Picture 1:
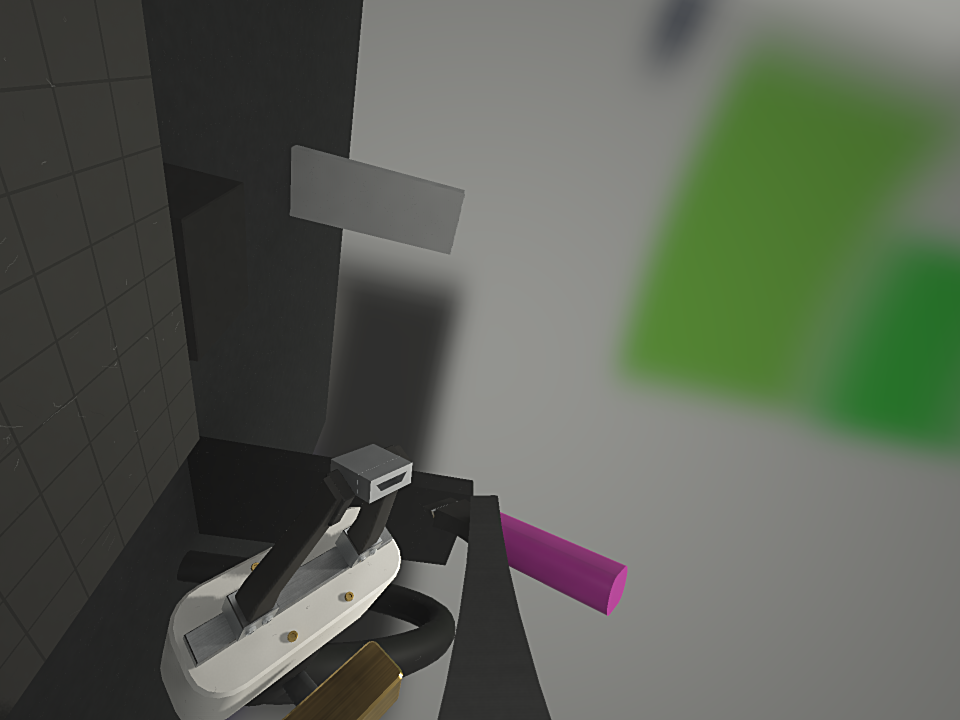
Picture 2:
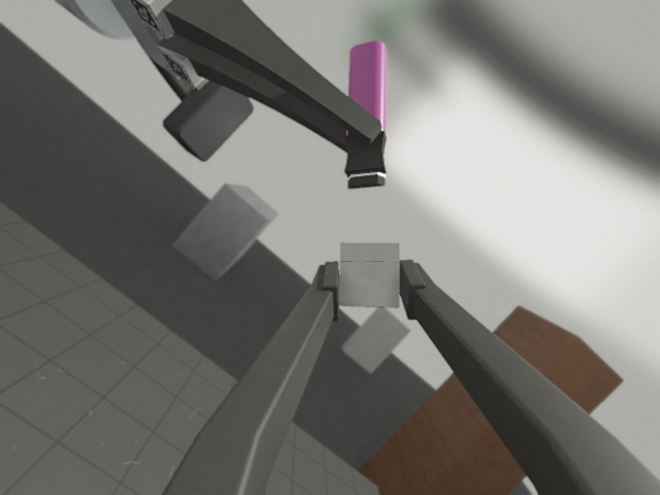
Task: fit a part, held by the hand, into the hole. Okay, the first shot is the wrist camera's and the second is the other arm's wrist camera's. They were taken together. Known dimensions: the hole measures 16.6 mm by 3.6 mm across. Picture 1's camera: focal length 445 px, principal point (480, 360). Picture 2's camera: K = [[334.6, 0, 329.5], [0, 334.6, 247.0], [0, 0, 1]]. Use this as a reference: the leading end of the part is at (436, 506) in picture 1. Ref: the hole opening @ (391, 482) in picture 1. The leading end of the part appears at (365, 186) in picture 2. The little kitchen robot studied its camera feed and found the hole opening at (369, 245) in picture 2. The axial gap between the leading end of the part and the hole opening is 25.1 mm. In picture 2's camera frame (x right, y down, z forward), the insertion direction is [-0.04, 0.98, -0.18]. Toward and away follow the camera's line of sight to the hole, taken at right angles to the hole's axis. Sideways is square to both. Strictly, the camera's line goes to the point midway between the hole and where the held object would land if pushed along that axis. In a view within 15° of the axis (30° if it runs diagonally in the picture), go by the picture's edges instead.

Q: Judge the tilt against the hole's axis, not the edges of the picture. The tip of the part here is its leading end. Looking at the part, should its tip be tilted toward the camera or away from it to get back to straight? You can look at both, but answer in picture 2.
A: away
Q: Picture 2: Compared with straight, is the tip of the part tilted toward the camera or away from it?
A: The tip is tilted 3° toward the camera.
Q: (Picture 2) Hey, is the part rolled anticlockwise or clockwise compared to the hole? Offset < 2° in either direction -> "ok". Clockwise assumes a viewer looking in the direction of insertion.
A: clockwise
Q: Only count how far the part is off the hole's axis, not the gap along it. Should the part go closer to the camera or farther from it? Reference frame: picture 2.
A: Closer
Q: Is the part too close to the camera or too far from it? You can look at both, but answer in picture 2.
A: Too far
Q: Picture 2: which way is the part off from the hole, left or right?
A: left
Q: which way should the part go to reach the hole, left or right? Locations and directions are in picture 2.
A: right
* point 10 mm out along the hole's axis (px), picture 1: (410, 491)
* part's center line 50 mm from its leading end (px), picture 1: (563, 564)
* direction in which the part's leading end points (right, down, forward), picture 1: [-0.81, -0.17, 0.56]
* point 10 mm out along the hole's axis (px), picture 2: (370, 220)
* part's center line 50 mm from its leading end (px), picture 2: (367, 83)
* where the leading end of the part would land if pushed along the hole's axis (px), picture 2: (364, 245)
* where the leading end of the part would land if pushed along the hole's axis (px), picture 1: (387, 480)
